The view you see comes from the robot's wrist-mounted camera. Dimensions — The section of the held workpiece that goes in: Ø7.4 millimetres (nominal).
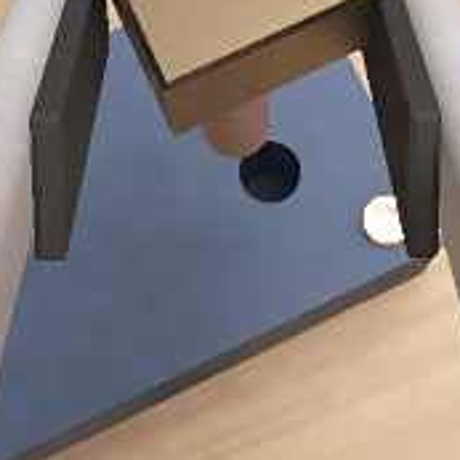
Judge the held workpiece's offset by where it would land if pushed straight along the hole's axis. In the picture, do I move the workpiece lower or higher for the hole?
Move it higher in the picture.
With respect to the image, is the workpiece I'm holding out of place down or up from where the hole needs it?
down
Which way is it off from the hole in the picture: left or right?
Left
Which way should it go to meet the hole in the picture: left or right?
Right
